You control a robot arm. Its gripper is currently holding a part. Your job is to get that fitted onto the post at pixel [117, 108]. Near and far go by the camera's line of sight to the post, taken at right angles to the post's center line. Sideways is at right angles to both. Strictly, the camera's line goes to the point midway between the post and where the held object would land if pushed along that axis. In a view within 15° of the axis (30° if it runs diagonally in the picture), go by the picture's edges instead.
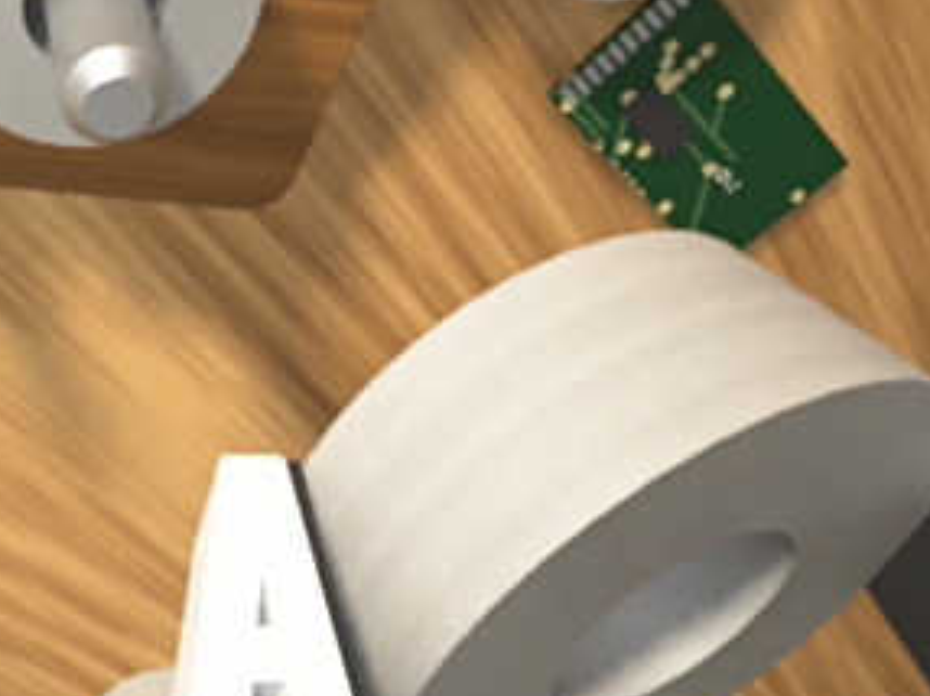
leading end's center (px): (510, 464)
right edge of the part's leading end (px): (754, 319)
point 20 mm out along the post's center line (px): (147, 241)
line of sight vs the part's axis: 63 degrees
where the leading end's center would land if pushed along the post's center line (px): (333, 94)
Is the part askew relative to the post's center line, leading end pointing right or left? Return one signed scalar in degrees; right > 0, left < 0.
-17
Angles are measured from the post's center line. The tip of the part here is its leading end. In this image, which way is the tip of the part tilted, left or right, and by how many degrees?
Left, 17 degrees
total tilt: 18 degrees
